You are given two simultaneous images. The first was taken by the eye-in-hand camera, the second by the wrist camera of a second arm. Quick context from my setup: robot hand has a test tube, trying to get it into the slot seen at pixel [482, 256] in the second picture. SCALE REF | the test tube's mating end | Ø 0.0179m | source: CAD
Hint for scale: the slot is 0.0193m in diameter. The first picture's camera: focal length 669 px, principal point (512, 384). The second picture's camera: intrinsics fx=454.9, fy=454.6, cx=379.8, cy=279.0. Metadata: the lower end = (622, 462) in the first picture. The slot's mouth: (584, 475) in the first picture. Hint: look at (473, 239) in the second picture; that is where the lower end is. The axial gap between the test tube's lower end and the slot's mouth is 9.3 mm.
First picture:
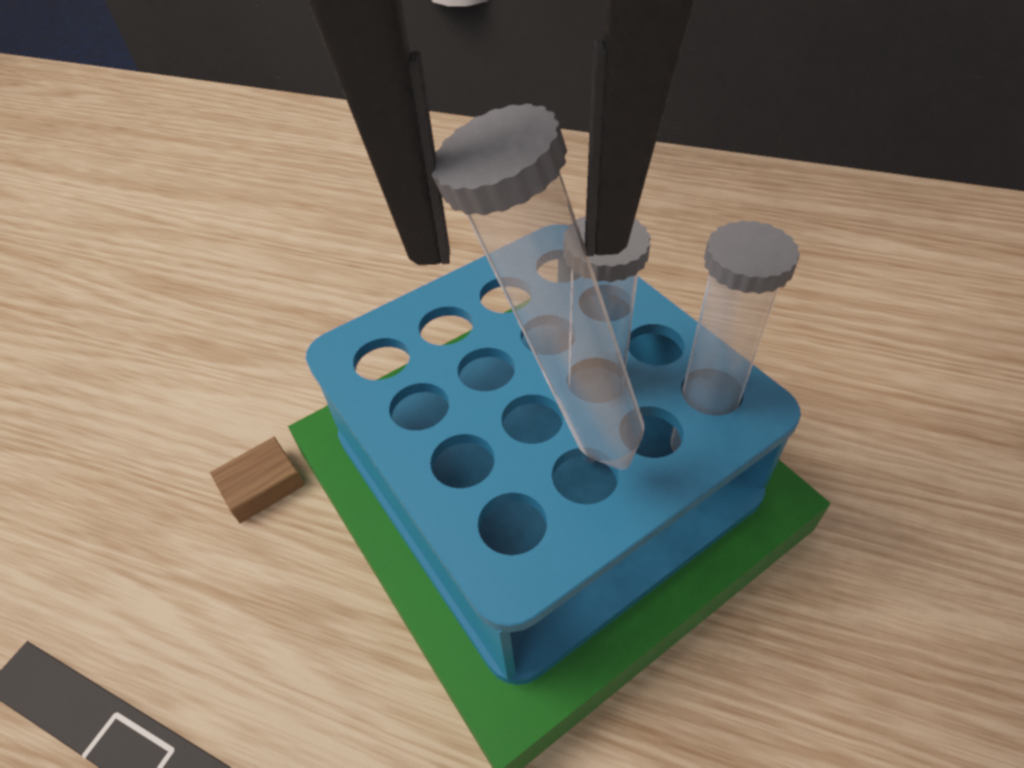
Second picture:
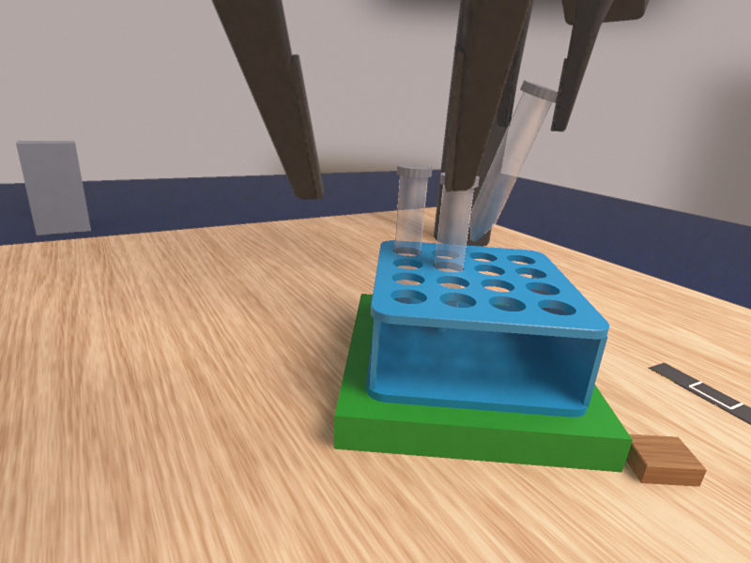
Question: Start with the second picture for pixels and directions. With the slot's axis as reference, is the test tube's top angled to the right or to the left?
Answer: Right

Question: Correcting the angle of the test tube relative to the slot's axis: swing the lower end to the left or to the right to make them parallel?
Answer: Right

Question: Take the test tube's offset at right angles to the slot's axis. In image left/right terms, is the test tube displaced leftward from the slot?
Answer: Yes

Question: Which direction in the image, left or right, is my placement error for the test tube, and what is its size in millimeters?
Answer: Left, 8 mm

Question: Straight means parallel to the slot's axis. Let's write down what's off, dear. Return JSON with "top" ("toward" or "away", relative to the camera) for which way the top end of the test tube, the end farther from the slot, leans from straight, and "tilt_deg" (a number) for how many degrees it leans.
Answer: {"top": "toward", "tilt_deg": 6}

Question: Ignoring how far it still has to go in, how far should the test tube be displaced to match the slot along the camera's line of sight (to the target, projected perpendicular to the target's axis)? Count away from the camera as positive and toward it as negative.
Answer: -6 mm

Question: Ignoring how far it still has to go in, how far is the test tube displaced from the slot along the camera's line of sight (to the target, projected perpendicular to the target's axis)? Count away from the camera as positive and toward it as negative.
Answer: +6 mm
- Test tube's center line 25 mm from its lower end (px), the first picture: (601, 411)
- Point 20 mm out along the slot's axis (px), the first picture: (587, 434)
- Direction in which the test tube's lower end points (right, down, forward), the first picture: [0.33, 0.60, 0.73]
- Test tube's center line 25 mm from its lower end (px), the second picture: (487, 207)
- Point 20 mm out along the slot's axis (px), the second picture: (487, 228)
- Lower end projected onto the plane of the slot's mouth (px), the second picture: (471, 252)
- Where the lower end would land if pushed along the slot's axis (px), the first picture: (619, 480)
